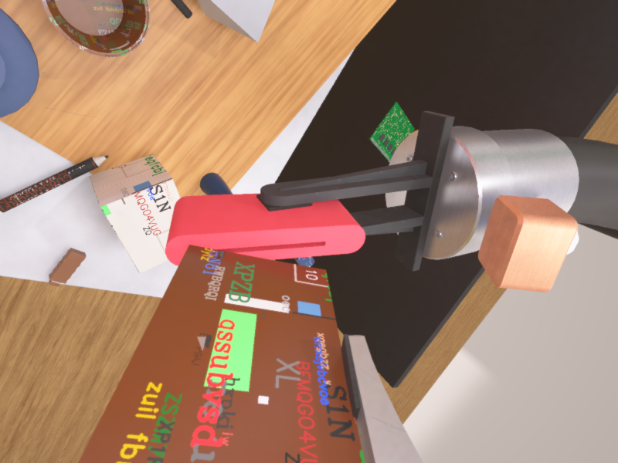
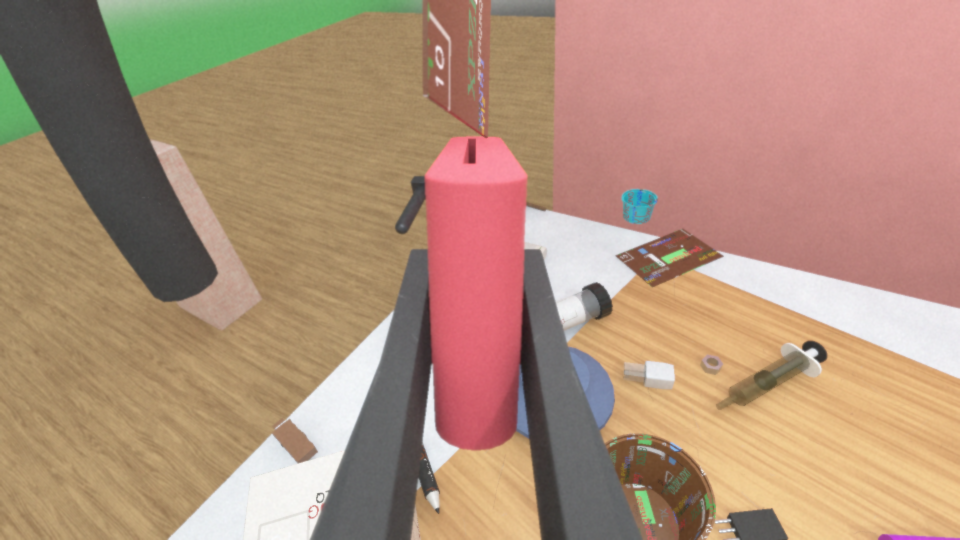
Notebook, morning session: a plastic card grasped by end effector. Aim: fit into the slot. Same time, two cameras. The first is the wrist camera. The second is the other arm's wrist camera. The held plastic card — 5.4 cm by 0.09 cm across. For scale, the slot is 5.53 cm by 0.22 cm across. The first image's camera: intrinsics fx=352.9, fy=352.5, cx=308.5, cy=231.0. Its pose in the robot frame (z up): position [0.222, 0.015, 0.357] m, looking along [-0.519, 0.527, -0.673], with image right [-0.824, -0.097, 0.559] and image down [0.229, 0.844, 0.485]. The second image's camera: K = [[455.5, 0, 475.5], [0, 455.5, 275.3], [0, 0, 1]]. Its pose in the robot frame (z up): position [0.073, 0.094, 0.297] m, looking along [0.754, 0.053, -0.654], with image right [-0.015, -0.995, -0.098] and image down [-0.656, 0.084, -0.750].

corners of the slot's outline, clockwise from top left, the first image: (188, 251), (325, 241), (324, 245), (188, 256)

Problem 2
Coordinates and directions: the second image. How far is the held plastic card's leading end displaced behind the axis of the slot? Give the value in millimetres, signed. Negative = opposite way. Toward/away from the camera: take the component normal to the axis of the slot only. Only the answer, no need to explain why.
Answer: 0.8

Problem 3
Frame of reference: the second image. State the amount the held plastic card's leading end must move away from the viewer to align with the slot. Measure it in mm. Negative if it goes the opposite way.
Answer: -0.8
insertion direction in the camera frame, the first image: [-0.25, -0.45, 0.86]
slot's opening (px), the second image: (471, 147)
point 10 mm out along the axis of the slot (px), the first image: (263, 261)

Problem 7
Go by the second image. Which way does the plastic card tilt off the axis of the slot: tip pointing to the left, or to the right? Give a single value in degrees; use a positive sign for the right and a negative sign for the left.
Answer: -1
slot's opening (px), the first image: (260, 248)

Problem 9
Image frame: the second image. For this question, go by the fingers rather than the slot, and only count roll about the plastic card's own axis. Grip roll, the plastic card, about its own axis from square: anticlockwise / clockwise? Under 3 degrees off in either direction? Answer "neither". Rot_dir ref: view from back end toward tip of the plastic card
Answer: clockwise
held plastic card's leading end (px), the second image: (464, 123)
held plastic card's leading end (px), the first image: (259, 258)
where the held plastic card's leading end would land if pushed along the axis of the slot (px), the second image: (464, 147)
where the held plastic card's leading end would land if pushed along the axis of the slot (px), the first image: (258, 251)
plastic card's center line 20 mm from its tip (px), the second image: (465, 21)

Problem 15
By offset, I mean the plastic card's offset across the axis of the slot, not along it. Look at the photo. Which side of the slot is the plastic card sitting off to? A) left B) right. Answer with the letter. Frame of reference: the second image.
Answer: A

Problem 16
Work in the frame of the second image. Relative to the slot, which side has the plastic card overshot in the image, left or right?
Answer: Left
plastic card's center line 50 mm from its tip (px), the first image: (248, 353)
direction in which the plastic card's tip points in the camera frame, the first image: [-0.06, -0.44, 0.90]

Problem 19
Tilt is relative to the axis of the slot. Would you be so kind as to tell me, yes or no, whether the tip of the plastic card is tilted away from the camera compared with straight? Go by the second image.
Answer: No

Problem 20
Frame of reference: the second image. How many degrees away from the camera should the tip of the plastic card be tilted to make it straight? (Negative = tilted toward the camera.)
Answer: 11°

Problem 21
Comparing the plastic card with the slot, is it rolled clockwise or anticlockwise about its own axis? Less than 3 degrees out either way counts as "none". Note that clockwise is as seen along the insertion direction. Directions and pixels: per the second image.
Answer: clockwise

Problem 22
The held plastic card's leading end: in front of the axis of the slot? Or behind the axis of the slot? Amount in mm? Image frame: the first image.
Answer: behind, 1.3 mm

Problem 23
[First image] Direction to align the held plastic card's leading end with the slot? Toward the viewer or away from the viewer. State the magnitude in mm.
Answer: toward, 1.3 mm
